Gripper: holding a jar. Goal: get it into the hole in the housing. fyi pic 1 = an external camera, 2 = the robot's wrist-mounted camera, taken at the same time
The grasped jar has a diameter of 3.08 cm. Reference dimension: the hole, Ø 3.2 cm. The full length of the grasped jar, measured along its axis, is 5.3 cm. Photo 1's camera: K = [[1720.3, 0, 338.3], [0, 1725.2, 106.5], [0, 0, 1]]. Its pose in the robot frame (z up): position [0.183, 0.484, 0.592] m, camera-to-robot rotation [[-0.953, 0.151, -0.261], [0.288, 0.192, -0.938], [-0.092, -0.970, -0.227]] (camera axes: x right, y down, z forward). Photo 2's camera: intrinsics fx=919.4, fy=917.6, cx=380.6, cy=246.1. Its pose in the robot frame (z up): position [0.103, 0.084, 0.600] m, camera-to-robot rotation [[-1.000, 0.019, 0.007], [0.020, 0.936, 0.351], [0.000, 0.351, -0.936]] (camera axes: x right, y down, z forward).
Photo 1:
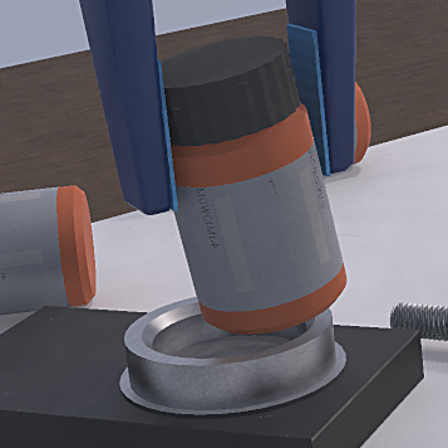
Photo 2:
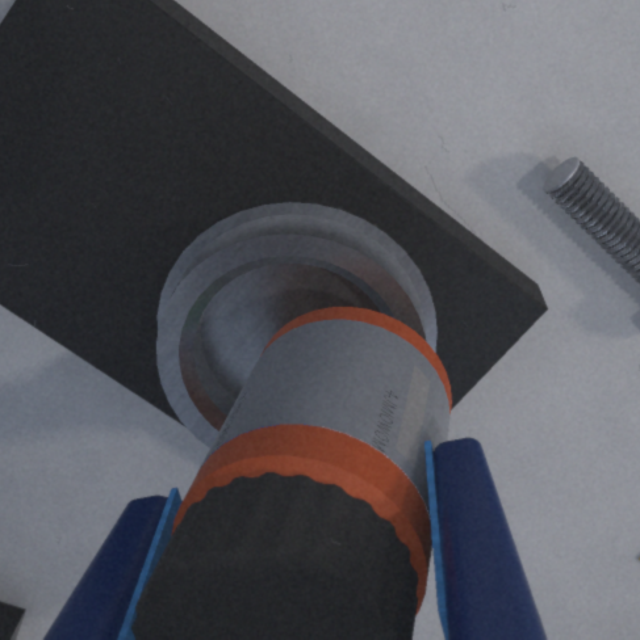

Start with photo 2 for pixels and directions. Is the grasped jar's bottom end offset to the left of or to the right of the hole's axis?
right

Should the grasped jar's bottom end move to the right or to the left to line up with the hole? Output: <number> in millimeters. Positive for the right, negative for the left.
-10.2

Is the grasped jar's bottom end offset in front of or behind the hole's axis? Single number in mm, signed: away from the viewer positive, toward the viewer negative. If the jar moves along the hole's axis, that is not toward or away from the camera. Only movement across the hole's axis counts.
1.5

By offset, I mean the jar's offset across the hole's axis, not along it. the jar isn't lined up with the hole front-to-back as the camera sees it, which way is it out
back, away from the camera

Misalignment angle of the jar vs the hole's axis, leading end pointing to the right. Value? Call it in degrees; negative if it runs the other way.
8

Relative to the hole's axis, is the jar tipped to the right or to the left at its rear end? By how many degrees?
left, 8°
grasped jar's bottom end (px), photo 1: [276, 303]
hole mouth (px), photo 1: [228, 325]
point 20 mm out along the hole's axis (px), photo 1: [218, 232]
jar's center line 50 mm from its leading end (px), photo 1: [218, 76]
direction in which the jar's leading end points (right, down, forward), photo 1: [0.22, 0.93, 0.30]
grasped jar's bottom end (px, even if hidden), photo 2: [354, 389]
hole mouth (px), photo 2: [292, 361]
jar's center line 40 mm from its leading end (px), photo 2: [295, 569]
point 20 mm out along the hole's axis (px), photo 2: [279, 428]
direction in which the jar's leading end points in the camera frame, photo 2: [0.15, -0.39, 0.91]
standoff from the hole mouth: 3.8 mm
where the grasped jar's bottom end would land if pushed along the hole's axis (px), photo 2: [355, 377]
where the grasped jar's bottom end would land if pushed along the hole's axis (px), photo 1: [278, 321]

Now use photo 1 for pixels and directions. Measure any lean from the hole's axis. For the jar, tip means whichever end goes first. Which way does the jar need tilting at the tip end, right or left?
Left
